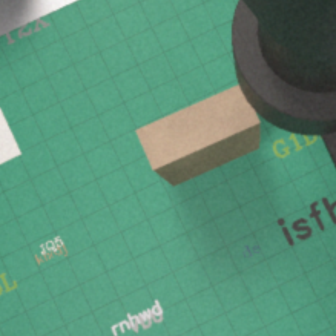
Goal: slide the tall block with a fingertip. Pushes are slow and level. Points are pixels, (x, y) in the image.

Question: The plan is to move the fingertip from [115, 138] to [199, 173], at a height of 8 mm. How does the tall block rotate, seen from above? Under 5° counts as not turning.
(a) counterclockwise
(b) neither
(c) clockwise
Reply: a
